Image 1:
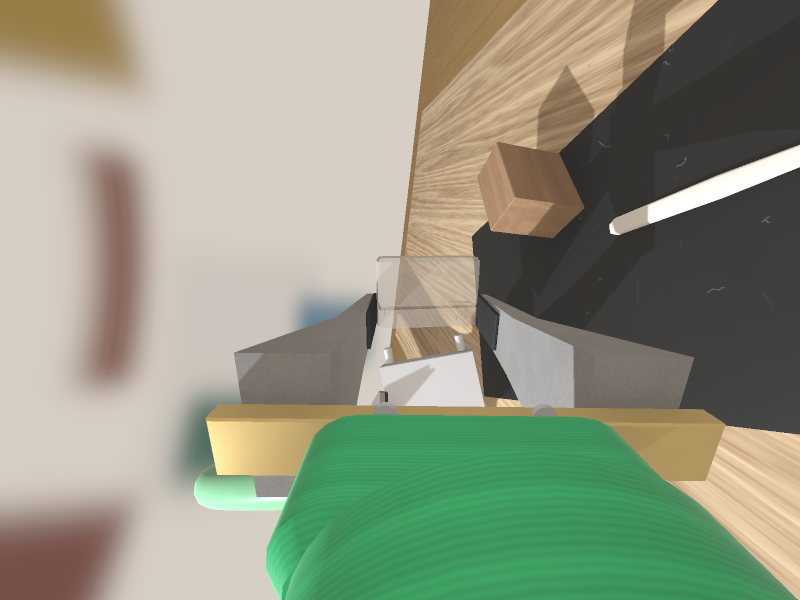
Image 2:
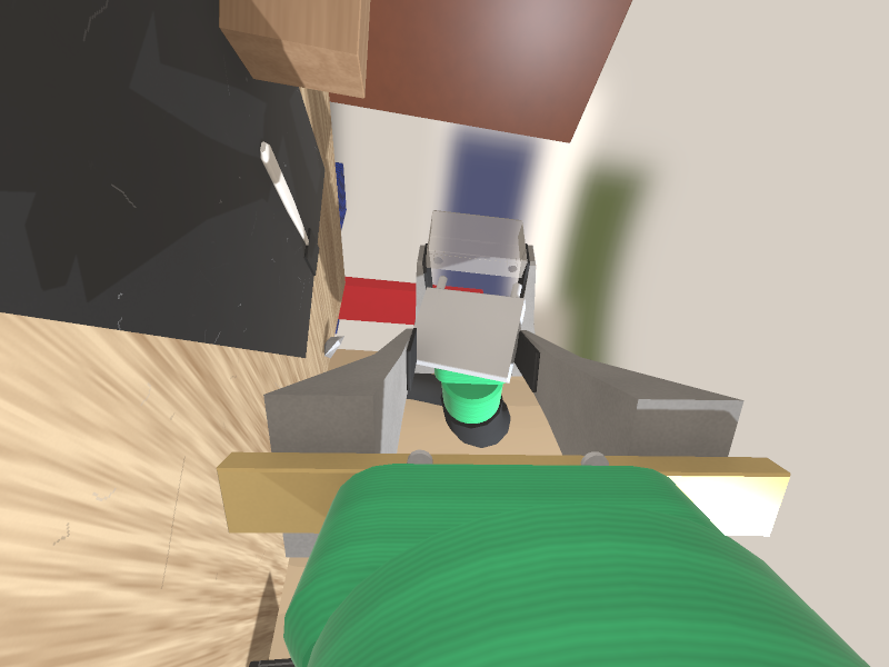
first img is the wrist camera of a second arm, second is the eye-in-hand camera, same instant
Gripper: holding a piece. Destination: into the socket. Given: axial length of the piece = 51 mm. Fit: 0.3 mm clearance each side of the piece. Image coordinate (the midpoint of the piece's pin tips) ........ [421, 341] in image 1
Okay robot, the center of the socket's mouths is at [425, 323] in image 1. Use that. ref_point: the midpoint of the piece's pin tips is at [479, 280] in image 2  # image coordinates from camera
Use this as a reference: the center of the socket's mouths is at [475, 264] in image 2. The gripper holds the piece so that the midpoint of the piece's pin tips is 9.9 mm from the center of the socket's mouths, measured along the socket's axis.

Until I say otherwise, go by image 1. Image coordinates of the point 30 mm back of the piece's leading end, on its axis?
[433, 393]

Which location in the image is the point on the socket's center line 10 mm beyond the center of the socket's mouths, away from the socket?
[425, 339]

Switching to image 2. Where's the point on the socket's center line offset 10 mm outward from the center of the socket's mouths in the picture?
[475, 277]

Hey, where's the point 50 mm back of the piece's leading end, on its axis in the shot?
[455, 368]

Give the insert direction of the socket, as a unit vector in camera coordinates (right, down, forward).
[0.07, -0.81, 0.58]

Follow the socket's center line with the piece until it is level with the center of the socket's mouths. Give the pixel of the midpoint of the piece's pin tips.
[479, 268]

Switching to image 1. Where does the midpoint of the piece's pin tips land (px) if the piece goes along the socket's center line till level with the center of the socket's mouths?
[422, 324]

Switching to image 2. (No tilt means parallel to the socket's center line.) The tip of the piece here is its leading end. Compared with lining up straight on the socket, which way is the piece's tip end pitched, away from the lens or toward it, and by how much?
Toward the lens, 16°

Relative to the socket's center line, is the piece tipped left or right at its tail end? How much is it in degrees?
Left, 13°

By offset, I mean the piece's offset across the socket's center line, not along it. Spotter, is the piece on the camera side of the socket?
No

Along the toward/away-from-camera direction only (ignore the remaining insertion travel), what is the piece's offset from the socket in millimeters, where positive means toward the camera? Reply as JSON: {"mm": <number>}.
{"mm": -2.4}

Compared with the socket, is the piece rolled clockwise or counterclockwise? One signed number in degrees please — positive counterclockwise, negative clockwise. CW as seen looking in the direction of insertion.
18

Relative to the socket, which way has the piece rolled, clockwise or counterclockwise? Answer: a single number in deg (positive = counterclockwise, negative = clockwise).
18

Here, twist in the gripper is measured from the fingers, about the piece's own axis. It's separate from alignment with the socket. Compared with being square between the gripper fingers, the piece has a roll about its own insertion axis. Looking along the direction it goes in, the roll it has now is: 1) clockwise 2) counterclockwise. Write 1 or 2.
2

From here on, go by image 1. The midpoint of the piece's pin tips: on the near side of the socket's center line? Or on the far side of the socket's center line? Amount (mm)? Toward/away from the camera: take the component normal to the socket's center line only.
Near side, 2.5 mm

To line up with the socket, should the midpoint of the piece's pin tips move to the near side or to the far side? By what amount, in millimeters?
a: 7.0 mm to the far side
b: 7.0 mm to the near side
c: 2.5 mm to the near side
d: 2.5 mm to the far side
d
